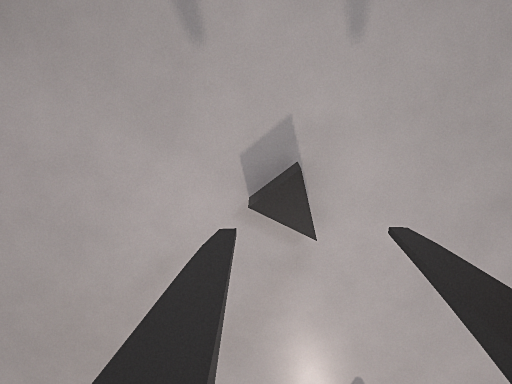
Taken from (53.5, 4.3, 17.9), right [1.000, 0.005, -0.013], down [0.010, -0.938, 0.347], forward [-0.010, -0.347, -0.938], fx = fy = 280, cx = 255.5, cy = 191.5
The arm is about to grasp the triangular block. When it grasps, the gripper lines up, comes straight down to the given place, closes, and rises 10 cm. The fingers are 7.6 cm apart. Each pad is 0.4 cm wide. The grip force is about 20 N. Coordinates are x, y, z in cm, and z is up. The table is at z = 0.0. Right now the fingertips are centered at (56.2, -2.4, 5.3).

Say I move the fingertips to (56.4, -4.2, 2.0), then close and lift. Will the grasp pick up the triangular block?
No
